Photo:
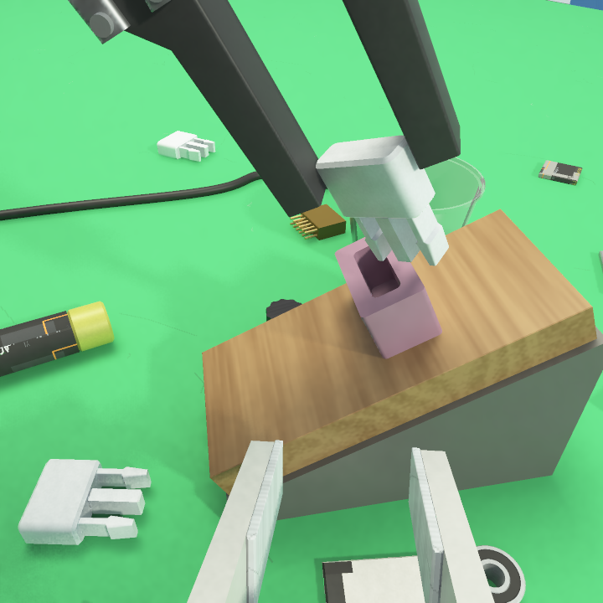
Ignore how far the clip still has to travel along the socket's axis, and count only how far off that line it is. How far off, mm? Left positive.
-11.0 mm
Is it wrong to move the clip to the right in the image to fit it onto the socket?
Yes
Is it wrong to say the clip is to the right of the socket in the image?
No
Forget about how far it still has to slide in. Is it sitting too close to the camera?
Yes
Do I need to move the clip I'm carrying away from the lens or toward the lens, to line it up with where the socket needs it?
I need to move it away from the lens.
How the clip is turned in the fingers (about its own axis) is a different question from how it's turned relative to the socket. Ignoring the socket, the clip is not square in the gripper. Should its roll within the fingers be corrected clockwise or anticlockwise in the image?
Anticlockwise
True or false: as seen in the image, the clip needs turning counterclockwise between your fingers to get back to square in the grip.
True
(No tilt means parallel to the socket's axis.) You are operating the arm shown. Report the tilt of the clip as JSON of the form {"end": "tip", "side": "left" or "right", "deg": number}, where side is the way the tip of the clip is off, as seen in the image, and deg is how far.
{"end": "tip", "side": "right", "deg": 4}
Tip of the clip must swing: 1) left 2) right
1
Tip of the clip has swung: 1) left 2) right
2
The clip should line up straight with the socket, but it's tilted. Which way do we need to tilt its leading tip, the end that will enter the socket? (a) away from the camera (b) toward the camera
a
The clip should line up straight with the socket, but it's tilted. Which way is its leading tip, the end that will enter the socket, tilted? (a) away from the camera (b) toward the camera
b
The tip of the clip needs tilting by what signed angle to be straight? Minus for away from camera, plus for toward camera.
-5°
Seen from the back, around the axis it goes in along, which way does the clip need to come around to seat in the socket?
Clockwise
